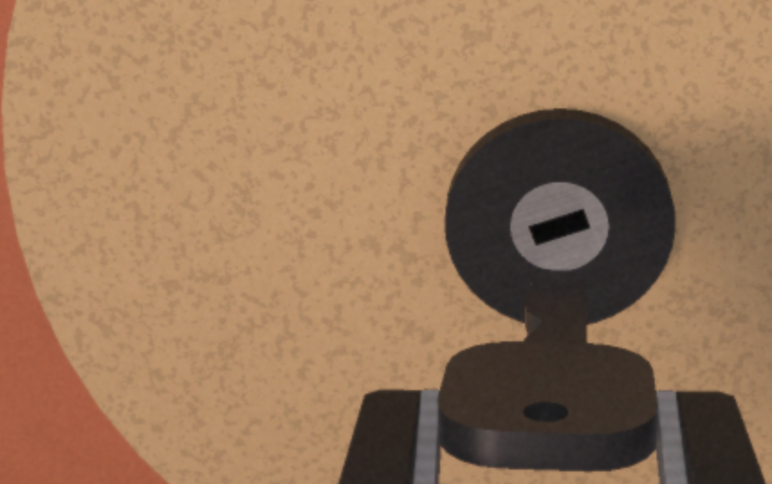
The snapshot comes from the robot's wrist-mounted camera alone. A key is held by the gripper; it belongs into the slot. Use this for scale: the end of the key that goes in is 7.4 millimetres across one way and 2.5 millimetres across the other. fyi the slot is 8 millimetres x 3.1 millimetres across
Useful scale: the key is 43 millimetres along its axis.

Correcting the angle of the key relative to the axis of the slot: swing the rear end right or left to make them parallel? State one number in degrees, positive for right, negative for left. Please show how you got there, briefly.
Leading end at (556, 279)
30 mm back along its center line: (549, 384)
If it were straight, that would be at (564, 424)
The difference has a component of 12.6 px left
At about 10.38 px/mm, that's 12.6 / 10.38 = 1.2 mm
Its rear end leans asin(1.2 / 30) = 2° that way, so its leading end points right
=> 2

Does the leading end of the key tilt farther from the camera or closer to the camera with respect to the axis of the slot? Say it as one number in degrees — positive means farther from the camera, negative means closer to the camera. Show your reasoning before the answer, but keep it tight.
If it were straight, the key would be seen about 28° from end-on
It's seen about 20° from end-on
Its rear end leans 28 - 20 = 8° closer to the camera, so its leading end points farther from the camera
=> 8

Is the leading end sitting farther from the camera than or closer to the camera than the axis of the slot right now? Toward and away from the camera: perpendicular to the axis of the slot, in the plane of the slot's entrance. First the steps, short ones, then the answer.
Leading end at (556, 279), slot at (559, 227)
Gap along the axis ≈ 20.0 mm
Pushed straight in, it lands at (552, 210)
Its miss has a component of 16.8 px closer to the camera
Scale that way ≈ 6.67 px/mm
Offset = 16.8 / 6.67 = 2.5 mm
=> closer

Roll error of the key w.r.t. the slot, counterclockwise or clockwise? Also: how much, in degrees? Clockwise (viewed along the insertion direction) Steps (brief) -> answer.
Across its leading end, its midline runs from (547, 279) to (565, 279)
Matched to the slot, that would run from (547, 282) to (564, 276)
So it's rolled about 19° clockwise
=> clockwise, 19°
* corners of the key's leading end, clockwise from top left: (547, 269), (565, 269), (565, 289), (547, 289)
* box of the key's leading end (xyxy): [547, 269, 565, 289]
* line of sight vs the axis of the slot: 25°
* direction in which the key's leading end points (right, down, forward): [0.10, -0.22, 0.97]
